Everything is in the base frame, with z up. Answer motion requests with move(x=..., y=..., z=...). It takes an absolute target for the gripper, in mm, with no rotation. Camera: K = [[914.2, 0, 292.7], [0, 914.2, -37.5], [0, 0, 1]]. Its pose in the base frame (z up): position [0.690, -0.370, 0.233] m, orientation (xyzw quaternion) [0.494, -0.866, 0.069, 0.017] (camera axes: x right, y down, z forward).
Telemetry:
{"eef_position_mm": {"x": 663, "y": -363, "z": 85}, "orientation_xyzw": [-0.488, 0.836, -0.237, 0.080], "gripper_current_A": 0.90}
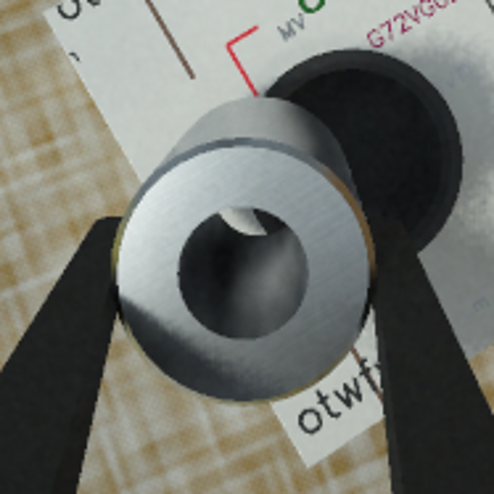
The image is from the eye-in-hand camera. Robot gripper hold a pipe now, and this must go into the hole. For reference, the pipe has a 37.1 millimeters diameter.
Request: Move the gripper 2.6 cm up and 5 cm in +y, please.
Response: move(x=663, y=-313, z=111)

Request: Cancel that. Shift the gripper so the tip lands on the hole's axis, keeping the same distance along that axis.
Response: move(x=654, y=-384, z=85)
